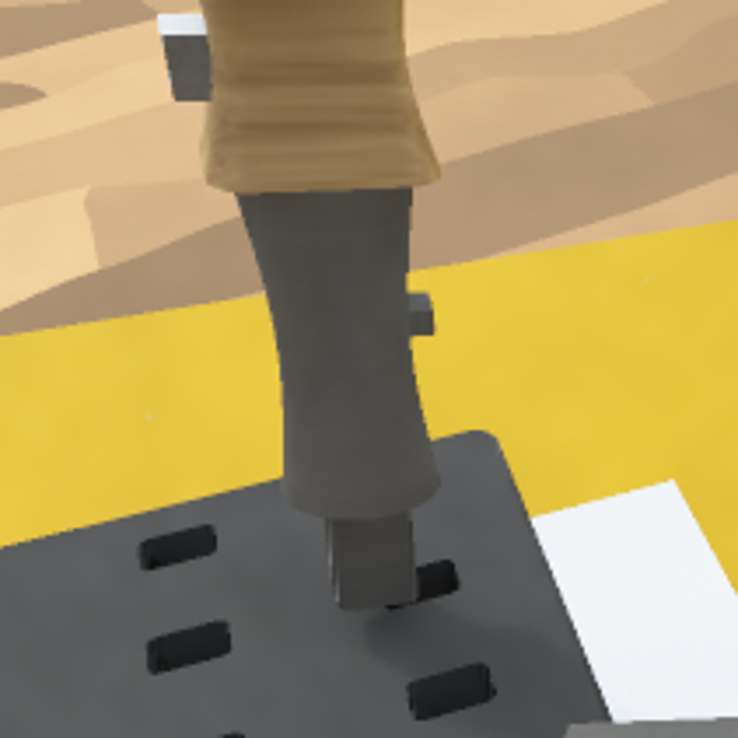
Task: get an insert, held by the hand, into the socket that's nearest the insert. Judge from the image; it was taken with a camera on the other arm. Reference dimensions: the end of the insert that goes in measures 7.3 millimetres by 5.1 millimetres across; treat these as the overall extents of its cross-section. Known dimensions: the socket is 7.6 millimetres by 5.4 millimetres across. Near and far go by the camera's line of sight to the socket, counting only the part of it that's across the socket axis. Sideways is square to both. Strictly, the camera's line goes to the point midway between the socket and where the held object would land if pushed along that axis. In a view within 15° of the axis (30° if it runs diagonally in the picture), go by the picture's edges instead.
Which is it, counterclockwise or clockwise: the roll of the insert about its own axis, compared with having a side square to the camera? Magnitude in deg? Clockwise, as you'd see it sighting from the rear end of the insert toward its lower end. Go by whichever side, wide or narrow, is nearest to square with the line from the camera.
counterclockwise, 5 degrees
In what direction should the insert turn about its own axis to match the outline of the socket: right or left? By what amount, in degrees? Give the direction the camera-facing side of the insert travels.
0 degrees
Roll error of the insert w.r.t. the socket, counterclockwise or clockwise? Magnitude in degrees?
0 degrees
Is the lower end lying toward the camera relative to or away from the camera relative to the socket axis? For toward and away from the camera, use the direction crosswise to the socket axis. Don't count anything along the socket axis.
toward
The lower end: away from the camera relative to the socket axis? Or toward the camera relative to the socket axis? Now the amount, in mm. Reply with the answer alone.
toward, 2.8 mm
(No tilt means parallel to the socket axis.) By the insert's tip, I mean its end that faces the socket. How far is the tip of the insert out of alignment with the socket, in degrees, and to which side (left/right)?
10 degrees, left
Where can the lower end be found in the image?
(376, 590)
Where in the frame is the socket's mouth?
(418, 584)
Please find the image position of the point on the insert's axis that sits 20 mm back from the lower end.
(352, 401)
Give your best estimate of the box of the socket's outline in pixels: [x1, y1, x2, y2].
[374, 557, 462, 612]
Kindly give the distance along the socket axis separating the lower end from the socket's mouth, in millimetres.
2.9 mm
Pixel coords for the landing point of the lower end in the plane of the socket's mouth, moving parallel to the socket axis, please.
(384, 613)
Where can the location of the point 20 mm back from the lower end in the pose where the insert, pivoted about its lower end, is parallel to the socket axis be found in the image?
(310, 408)
